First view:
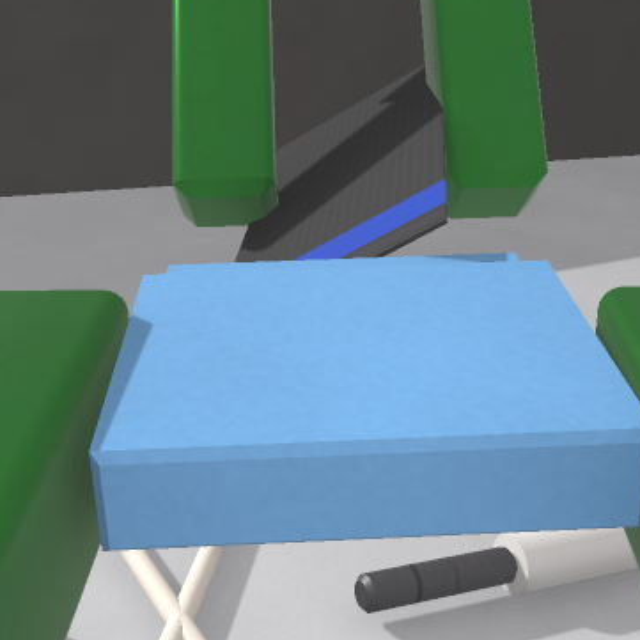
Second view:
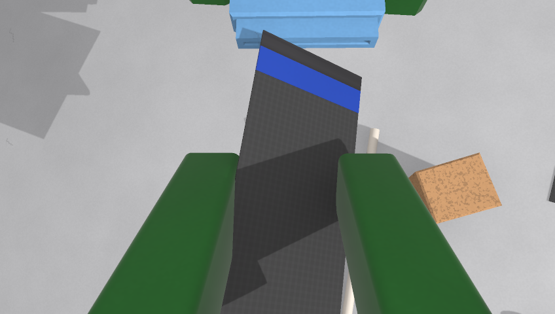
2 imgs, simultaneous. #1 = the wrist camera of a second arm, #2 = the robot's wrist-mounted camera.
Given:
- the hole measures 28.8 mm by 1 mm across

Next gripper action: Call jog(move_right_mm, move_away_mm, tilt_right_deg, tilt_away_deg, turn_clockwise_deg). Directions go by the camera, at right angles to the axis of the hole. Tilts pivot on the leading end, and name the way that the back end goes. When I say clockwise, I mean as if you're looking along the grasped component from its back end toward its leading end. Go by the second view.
jog(-2.1, -1.8, 8, 4, -31)
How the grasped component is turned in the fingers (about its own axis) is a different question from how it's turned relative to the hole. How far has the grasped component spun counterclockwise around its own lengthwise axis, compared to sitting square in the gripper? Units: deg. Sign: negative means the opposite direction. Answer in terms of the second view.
-31
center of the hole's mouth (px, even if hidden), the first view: [343, 281]
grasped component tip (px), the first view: [318, 288]
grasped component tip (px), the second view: [315, 55]
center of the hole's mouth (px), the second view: [306, 43]
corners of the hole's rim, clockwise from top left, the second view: [245, 42], [368, 41], [367, 43], [245, 44]
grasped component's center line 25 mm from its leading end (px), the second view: [302, 155]
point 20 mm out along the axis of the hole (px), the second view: [307, 124]
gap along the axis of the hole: 2.3 mm
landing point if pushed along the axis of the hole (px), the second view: [315, 46]
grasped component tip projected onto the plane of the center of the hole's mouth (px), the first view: [319, 298]
